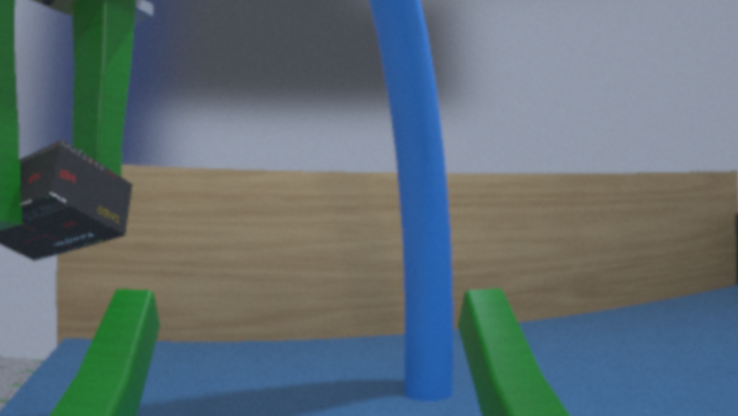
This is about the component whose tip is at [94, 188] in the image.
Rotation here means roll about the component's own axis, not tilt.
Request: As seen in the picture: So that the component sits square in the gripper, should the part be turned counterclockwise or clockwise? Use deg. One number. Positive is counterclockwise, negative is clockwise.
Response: 20
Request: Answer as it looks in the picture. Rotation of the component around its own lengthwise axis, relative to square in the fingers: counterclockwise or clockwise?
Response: clockwise
